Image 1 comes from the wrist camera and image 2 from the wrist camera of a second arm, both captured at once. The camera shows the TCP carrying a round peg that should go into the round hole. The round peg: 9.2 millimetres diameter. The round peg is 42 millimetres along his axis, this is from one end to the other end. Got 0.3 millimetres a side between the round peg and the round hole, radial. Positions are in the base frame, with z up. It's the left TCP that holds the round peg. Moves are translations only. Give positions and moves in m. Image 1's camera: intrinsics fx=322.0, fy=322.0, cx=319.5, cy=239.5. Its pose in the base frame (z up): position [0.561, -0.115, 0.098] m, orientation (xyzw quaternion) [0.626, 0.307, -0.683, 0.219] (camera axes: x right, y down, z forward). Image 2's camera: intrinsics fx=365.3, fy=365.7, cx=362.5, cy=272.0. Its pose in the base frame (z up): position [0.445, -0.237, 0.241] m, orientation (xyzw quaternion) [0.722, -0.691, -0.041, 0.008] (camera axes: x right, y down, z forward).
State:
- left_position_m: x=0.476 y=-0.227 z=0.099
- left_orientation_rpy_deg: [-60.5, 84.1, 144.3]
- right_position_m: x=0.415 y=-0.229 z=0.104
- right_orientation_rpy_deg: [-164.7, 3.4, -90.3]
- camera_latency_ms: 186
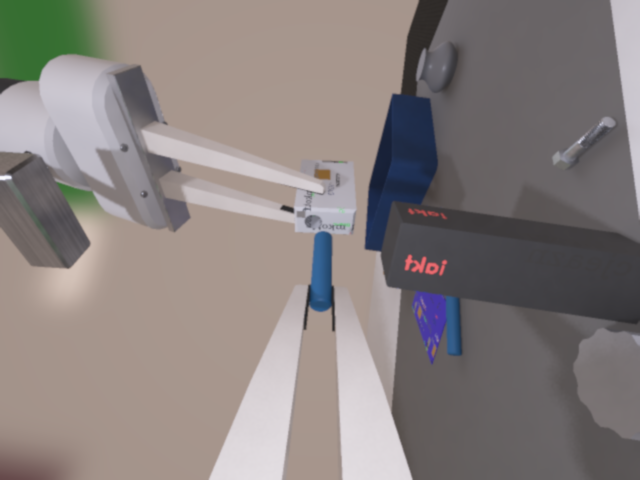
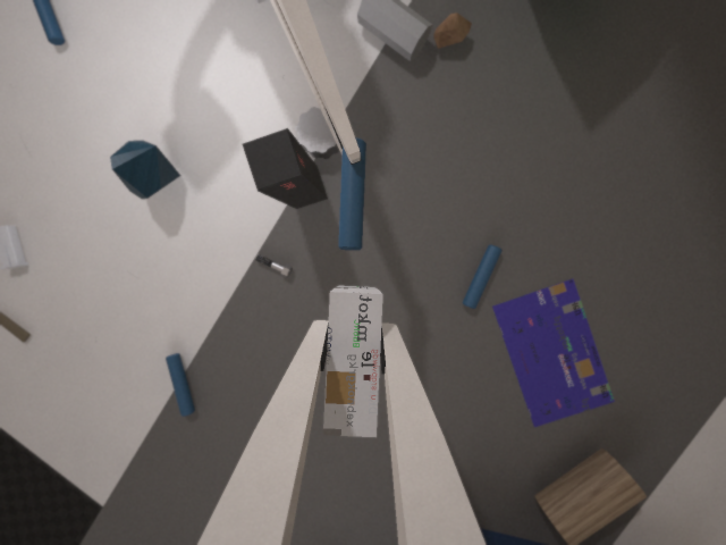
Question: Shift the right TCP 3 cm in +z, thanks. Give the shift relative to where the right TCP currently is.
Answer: x=0.000 y=0.000 z=0.030
